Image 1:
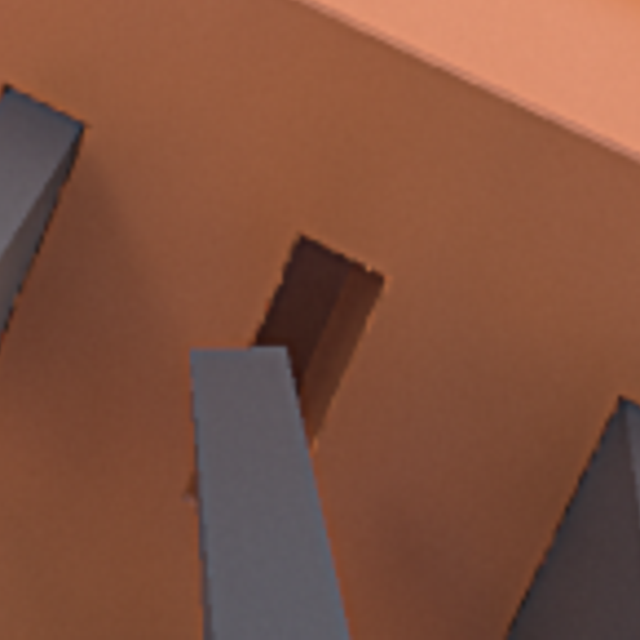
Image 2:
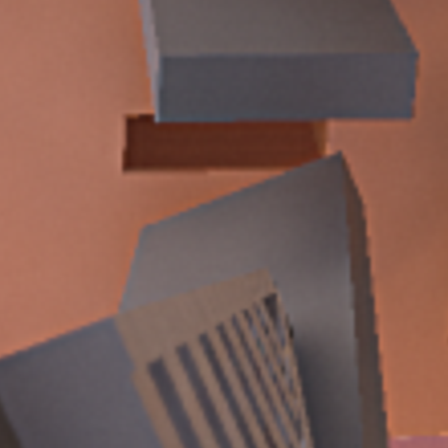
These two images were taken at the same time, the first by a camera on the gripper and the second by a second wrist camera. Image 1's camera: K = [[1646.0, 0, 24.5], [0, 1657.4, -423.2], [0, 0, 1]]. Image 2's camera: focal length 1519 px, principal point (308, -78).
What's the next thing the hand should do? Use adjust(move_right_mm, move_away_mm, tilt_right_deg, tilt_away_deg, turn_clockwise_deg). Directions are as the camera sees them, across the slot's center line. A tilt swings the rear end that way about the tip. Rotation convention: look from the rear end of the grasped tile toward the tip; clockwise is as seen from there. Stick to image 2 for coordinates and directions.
adjust(-0.8, -0.7, 7, 11, 25)
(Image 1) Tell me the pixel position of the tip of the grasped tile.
(245, 520)
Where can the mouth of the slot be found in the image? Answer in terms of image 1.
(284, 391)
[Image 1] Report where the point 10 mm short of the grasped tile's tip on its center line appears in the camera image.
(257, 613)
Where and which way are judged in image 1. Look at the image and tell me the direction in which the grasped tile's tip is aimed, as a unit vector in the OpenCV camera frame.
[0.06, 0.04, 1.00]
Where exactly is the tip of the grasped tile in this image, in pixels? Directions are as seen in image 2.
(252, 215)
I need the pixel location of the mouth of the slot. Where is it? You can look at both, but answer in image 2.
(228, 142)
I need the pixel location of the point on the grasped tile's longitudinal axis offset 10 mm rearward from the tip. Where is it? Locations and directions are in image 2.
(249, 255)
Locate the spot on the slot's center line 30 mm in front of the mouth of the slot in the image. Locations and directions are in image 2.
(264, 301)
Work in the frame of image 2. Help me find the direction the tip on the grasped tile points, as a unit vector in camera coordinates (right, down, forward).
[0.00, -0.18, 0.98]
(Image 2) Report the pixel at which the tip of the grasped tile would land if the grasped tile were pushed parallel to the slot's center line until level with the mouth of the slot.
(236, 146)
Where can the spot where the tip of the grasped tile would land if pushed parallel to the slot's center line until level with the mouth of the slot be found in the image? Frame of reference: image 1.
(273, 398)
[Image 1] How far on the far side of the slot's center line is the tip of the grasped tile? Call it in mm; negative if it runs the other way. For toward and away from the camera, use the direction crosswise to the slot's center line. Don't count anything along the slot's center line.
0.8
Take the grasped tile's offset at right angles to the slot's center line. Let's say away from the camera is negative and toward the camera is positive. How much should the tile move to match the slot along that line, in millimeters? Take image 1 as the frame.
+0.8 mm
